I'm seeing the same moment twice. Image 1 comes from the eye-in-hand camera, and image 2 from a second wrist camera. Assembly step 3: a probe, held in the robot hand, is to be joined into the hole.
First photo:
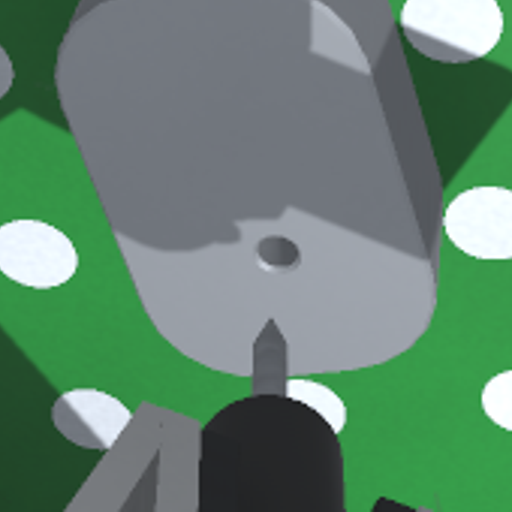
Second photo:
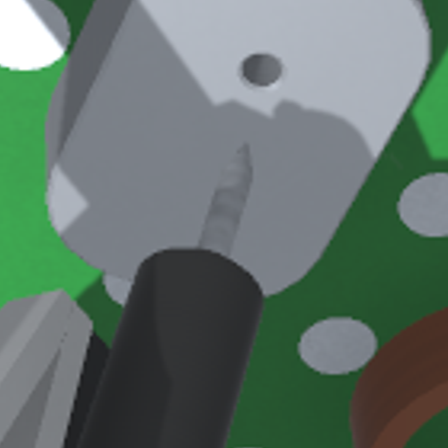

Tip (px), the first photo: (270, 320)
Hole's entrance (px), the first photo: (277, 254)
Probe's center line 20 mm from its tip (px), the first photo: (267, 497)
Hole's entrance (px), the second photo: (262, 72)
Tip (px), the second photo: (246, 144)
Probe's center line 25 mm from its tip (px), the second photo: (173, 378)
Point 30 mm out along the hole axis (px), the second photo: (298, 305)
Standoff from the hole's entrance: 9 mm
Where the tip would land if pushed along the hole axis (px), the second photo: (238, 82)
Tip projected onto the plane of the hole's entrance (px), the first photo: (287, 235)
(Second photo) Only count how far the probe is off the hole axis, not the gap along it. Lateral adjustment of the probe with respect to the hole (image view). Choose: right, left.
Right
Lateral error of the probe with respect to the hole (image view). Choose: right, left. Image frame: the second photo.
Left
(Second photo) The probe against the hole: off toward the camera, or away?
away
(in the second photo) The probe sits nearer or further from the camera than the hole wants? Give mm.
Further, 1 mm.
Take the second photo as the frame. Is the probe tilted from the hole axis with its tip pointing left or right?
Right
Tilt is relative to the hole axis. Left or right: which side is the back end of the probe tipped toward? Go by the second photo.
Left
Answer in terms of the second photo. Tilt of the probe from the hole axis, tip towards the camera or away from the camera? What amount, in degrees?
Towards, 6 deg
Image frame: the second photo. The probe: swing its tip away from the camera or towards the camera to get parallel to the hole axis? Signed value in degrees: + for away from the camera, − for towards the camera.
6
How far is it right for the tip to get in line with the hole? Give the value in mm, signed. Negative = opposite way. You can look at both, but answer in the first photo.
0
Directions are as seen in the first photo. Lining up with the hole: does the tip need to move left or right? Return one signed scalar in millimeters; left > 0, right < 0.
0
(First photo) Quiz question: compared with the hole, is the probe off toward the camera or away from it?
Toward it
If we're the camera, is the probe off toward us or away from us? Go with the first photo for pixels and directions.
toward us
